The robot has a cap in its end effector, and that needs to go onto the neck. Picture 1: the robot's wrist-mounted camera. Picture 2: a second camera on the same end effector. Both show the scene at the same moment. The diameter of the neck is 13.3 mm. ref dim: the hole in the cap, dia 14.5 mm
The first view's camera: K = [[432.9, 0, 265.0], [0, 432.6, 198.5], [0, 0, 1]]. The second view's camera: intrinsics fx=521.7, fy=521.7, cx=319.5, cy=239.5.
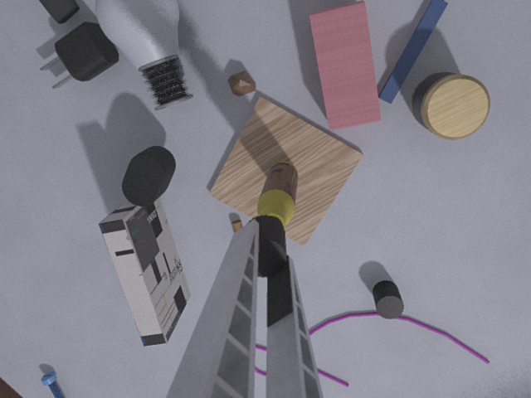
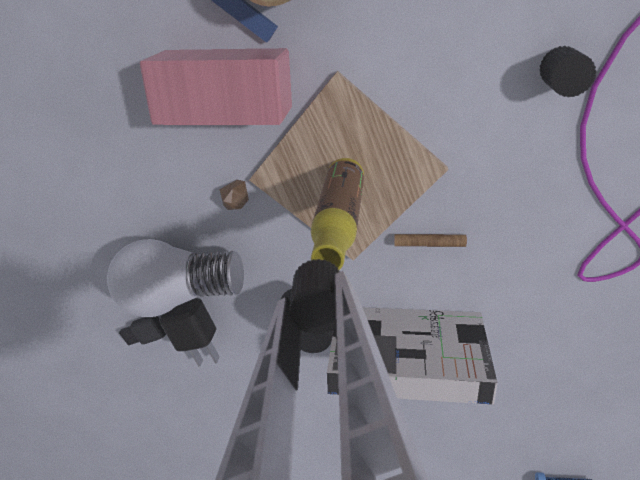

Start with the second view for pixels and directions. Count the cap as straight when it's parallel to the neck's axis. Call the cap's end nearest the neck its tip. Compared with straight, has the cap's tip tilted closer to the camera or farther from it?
Farther from the camera.
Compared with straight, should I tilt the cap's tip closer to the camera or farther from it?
Closer to the camera.
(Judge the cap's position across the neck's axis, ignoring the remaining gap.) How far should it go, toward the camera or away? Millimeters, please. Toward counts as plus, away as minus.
+2 mm
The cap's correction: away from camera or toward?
Toward the camera.
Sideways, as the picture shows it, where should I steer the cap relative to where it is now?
Further right
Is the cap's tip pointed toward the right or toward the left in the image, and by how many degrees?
Toward the left, 6°
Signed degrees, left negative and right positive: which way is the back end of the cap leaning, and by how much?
+6°
